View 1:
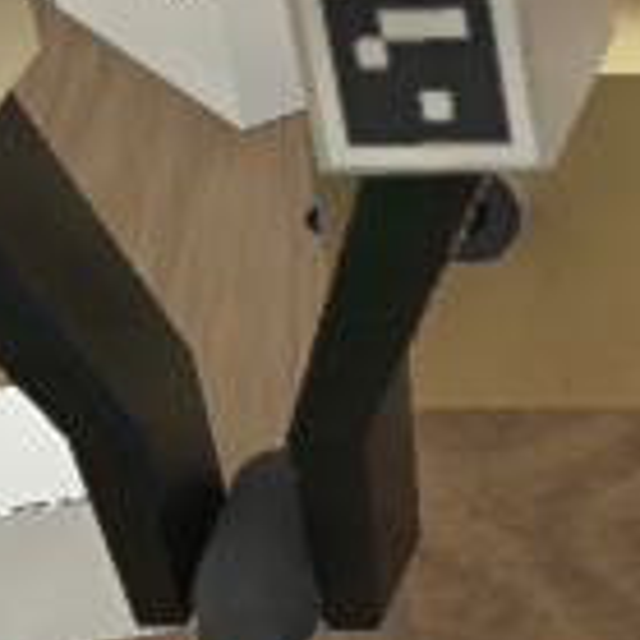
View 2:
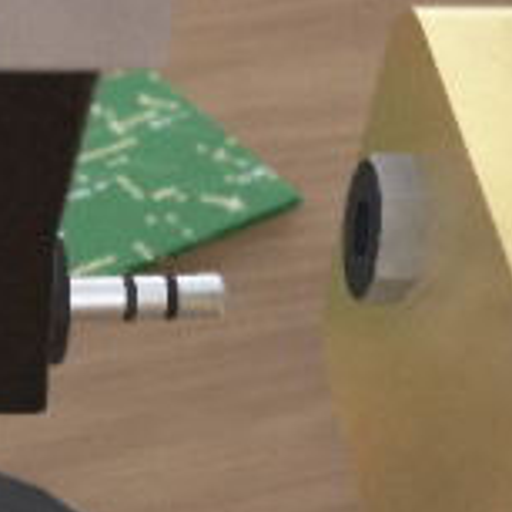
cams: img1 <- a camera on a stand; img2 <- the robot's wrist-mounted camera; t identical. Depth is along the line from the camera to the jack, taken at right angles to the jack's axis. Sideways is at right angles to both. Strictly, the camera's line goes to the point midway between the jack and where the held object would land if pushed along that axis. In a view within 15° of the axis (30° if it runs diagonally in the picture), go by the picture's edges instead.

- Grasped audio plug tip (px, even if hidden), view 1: [318, 424]
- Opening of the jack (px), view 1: [465, 213]
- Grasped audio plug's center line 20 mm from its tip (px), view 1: [278, 538]
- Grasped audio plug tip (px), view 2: [222, 296]
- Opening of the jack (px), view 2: [361, 230]
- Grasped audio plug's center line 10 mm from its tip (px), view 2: [105, 299]
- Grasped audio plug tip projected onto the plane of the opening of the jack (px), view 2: [284, 296]
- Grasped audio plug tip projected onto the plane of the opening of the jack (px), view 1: [332, 394]

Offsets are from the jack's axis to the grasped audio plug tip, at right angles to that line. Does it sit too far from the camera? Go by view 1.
Yes.

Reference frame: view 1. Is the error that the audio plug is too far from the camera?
Yes

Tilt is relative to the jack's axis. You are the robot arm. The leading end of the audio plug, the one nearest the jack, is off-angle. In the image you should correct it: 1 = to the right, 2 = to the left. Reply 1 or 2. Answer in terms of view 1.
1

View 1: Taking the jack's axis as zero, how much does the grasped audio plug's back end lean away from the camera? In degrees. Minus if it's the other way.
-5

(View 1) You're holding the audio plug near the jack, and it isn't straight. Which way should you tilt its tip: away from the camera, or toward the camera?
toward

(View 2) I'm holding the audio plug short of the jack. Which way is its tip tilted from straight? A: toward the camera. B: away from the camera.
B

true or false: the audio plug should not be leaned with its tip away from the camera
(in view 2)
true
